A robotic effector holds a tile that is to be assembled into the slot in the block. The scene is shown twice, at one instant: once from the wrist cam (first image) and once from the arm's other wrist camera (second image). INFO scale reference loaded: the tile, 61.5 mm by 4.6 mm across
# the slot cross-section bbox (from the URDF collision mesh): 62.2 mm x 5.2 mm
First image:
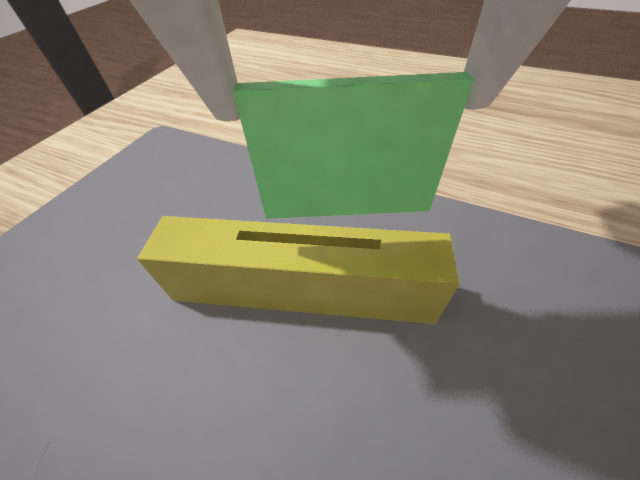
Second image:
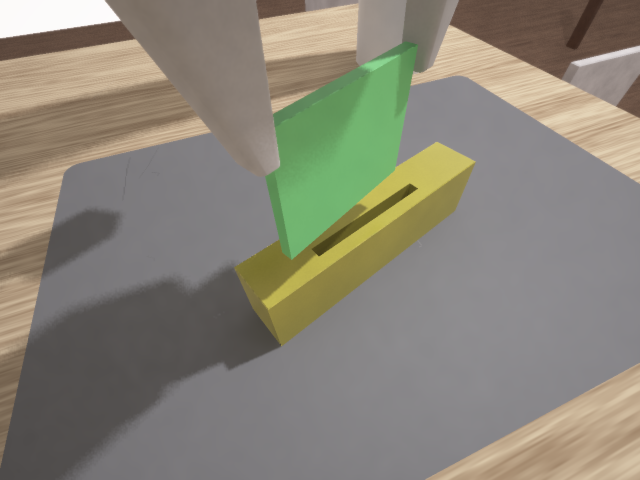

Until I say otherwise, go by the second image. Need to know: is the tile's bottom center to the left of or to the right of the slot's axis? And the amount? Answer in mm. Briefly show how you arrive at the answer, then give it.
Bottom at (344, 207), slot at (368, 216)
Gap along the axis ≈ 17.3 mm
Pushed straight in, it lands at (343, 236)
Its miss has a component of 23.3 px left
Scale that way ≈ 2.29 px/mm
Offset = 23.3 / 2.29 = 10.2 mm
So: 10.2 mm left

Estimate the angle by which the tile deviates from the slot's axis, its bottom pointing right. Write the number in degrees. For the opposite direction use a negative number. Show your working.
Bottom at (344, 207)
30 mm back along its center line: (346, 137)
If it were straight, that would be at (346, 137)
The difference has a component of 0.0 px left
At about 3.24 px/mm, that's 0.0 / 3.24 = 0.0 mm
Its rear end leans asin(0.0 / 30) = 0° that way
So: 0

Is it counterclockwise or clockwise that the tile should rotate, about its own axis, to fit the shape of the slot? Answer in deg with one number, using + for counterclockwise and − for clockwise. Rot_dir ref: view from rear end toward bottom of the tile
-8

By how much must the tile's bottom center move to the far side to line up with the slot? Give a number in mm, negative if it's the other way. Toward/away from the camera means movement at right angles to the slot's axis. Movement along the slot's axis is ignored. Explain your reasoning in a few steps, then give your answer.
The second image: bottom at (344, 207), slot at (368, 216)
The first image: bottom at (347, 211), slot at (307, 239)
Let g be the gap along the axis, d the offset away from the second image's camera, and s the offset to the right in the second image
s ≈ -10.2 mm
In the second image it looks 2.4 mm out along the axis: 0.69 g + 0.72 d + 0.04 s = 2.4
In the first image it looks 9.2 mm out along the axis: 0.64 g - 0.38 d + 0.67 s = 9.2
Solving: g = 17.4 mm, d = -12.8 mm
So: 12.8
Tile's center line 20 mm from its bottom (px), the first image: (348, 168)
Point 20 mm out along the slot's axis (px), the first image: (303, 206)
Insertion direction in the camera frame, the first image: [0.03, 0.62, 0.78]
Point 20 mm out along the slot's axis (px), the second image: (372, 181)
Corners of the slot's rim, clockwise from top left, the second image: (311, 248), (409, 183), (418, 188), (319, 256)
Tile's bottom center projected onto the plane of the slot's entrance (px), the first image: (346, 239)

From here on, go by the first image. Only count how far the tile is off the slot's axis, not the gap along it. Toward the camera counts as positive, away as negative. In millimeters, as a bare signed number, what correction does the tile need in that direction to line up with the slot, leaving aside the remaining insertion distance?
-0.9

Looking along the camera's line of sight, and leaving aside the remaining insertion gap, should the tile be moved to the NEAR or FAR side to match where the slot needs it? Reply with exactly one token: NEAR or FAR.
FAR
